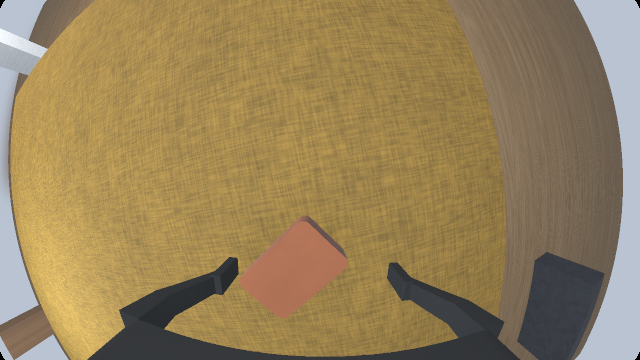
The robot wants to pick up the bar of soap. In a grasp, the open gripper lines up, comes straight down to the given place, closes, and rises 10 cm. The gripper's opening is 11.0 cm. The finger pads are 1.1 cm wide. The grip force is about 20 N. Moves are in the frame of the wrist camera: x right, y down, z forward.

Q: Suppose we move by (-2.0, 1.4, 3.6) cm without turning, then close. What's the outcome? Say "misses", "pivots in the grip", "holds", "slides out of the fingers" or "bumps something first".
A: holds

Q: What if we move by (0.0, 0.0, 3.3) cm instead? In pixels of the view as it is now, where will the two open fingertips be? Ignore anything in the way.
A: (251, 252) and (377, 256)

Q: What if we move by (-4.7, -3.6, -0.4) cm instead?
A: (178, 216) and (324, 227)

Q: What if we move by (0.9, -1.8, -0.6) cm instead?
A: (246, 245) and (404, 249)
